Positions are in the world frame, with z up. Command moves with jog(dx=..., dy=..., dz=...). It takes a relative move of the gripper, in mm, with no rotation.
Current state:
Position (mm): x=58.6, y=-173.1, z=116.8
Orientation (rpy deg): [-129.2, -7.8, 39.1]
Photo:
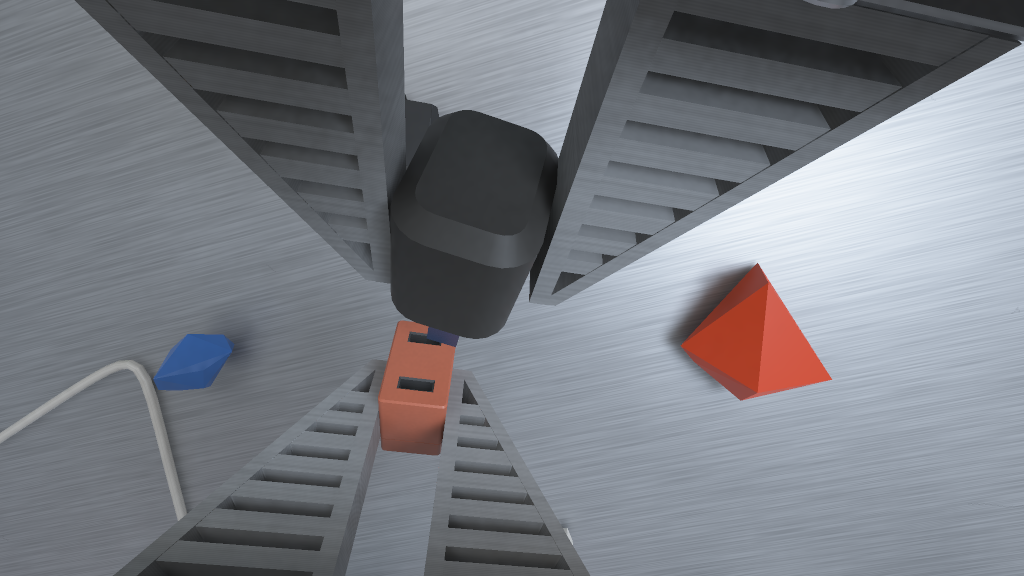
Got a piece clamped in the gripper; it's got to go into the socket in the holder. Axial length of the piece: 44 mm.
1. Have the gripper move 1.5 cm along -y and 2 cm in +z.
jog(dx=0.0, dy=-15.0, dz=20.0)
